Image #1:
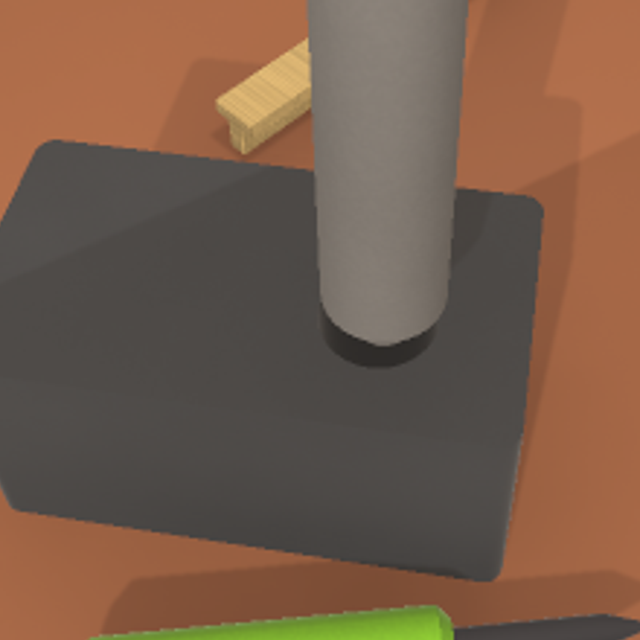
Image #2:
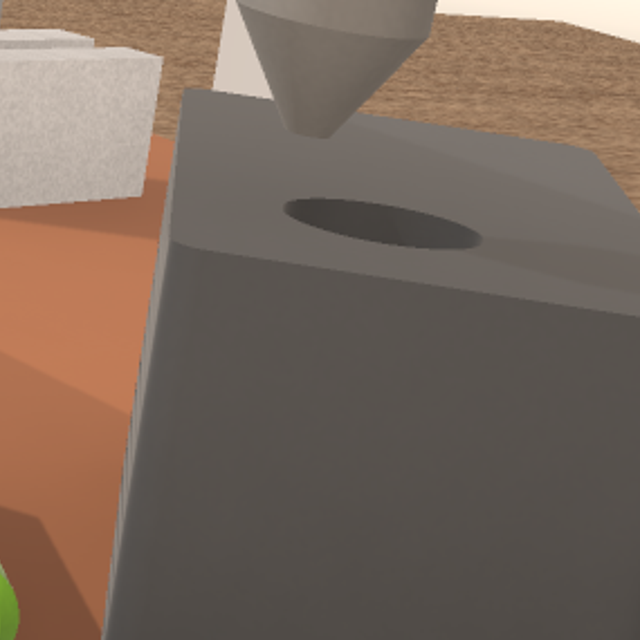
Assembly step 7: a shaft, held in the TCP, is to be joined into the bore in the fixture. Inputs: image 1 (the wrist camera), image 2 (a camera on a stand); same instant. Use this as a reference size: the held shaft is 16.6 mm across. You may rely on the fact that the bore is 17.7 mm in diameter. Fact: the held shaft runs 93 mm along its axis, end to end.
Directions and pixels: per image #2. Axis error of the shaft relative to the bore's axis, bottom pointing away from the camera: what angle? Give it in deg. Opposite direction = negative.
0.2

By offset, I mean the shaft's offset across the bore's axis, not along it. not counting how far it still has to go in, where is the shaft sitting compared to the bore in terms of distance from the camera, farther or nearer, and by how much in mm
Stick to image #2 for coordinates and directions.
nearer, 2.6 mm

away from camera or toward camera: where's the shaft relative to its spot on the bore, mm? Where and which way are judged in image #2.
toward camera, 2.6 mm

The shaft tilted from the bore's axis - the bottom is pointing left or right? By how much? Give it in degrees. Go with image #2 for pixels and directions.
Left, 2.0°

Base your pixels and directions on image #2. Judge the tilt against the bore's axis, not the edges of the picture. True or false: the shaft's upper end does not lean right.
false
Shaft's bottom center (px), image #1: [383, 334]
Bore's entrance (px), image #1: [378, 315]
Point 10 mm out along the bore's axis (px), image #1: [378, 274]
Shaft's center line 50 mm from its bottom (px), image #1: [386, 59]
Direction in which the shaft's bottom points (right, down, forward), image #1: [-0.01, 0.71, 0.70]
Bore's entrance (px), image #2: [382, 223]
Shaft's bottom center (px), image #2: [307, 132]
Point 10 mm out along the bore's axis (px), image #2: [403, 109]
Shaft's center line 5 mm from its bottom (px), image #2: [319, 74]
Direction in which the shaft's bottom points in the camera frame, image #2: [-0.18, 0.93, 0.32]
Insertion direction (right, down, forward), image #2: [-0.14, 0.94, 0.32]
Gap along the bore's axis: 7.1 mm
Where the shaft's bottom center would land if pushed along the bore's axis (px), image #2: [293, 214]
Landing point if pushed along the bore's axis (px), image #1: [383, 363]

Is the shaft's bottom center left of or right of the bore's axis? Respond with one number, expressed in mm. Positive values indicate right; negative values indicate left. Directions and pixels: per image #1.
0.6
